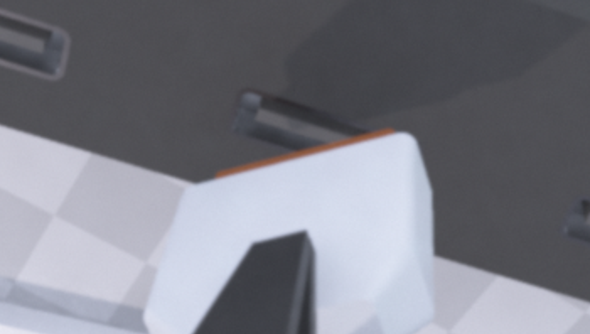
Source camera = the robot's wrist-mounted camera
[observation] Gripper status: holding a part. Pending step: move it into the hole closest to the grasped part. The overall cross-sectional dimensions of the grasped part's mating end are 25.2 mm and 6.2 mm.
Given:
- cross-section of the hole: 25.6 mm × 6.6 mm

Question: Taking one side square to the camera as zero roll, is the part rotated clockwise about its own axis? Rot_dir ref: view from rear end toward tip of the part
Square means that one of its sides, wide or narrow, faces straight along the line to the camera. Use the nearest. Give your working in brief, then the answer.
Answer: Across its tip, its midline runs from (221, 192) to (400, 147)
Square to the camera, that would run from (216, 155) to (402, 184)
So it's rolled about 25° counterclockwise
Answer: No
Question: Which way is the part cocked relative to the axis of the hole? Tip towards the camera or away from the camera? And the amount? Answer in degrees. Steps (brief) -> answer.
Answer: If it were straight, the part would be seen about 31° from end-on
It's seen about 28° from end-on
Its rear end leans 31 - 28 = 3° towards the camera, so its tip points away from the camera
Answer: 3 deg away
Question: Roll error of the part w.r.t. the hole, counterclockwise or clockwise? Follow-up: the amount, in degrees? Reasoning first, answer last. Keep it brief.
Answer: Across its tip, its midline runs from (221, 192) to (400, 147)
Matched to the hole, that would run from (218, 141) to (399, 197)
So it's rolled about 35° counterclockwise
Answer: 35 deg counterclockwise
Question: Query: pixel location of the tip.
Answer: (310, 169)
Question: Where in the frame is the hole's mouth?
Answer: (325, 139)
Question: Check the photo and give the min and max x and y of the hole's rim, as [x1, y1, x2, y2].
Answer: [231, 91, 419, 184]
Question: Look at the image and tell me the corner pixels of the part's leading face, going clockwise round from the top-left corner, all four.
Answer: (213, 172), (394, 126), (406, 167), (229, 211)
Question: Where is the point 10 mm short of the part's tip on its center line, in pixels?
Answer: (304, 205)
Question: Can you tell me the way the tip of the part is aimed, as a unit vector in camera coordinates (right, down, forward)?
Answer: [0.00, -0.55, 0.83]
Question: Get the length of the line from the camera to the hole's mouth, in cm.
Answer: 18.4 cm
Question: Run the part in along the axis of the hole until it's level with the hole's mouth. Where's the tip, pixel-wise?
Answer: (315, 135)
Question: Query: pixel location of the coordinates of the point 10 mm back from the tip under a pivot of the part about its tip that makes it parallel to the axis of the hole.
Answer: (303, 210)
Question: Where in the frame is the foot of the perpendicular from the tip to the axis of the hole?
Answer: (320, 173)
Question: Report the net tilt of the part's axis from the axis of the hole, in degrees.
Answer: 4
